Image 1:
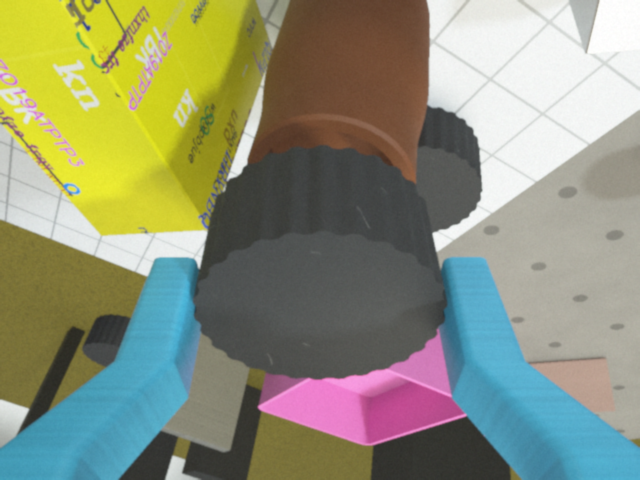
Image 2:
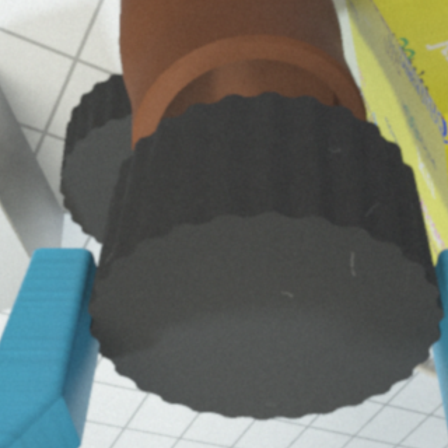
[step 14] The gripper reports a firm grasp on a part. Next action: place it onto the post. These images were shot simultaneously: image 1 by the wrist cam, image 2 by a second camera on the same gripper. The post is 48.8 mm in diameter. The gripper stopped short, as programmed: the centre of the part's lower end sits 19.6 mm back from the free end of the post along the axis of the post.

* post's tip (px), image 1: (329, 184)
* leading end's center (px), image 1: (320, 233)
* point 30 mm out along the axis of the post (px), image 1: (313, 270)
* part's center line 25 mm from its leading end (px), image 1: (320, 312)
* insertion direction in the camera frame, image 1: [0.14, -0.78, 0.61]
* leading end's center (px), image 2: (265, 215)
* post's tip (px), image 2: (253, 147)
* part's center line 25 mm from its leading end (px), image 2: (265, 326)
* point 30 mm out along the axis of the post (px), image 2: (274, 245)
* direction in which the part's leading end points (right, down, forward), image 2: [0.00, -0.73, 0.69]
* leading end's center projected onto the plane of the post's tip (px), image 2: (252, 154)
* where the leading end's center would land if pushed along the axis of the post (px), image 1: (329, 180)
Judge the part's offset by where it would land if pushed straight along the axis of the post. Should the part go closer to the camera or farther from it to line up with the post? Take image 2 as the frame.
Closer
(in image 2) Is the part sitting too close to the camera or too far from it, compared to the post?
Too far
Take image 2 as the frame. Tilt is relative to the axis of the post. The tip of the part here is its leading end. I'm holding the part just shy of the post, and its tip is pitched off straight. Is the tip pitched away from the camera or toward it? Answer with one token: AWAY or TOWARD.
TOWARD
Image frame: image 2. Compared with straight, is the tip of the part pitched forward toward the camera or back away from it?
The tip is pitched forward toward the camera.
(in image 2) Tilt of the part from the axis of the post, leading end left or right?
right
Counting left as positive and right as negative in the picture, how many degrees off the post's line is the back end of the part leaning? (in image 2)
9°
